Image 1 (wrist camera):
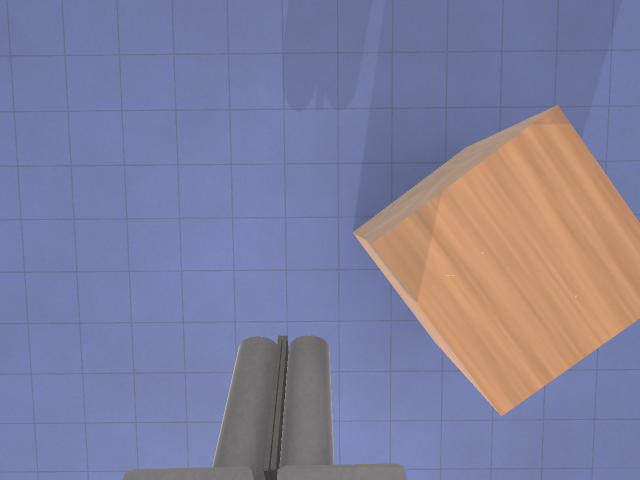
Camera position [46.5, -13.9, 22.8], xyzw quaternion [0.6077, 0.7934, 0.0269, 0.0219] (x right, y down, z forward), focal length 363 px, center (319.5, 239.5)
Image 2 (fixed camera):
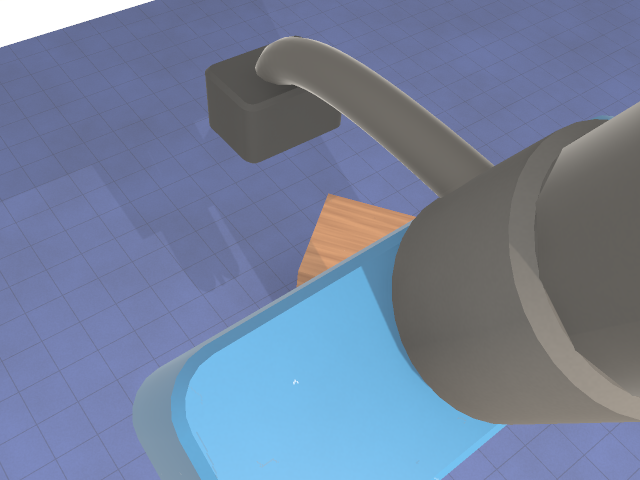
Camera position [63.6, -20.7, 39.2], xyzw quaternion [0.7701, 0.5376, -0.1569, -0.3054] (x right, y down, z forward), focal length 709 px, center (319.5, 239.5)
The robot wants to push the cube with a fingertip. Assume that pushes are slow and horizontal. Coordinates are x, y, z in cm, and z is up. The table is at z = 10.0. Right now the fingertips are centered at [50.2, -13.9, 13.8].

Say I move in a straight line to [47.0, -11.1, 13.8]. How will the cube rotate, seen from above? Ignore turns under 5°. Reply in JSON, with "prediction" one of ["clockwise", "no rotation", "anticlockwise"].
{"prediction": "clockwise"}

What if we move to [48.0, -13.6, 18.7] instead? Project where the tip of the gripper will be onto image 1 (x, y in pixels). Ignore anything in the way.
[315, 348]

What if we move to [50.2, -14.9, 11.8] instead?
[259, 321]

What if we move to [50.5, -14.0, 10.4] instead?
[289, 325]

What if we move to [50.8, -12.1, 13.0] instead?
[343, 379]

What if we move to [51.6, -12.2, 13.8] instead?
[336, 421]

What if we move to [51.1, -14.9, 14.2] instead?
[232, 384]
